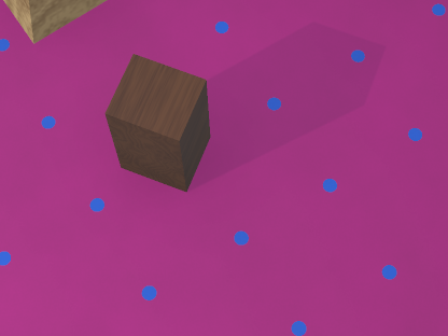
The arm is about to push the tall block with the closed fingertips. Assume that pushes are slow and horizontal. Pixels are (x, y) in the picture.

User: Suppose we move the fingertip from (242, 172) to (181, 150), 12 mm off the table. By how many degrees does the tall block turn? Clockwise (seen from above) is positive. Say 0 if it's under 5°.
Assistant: 0
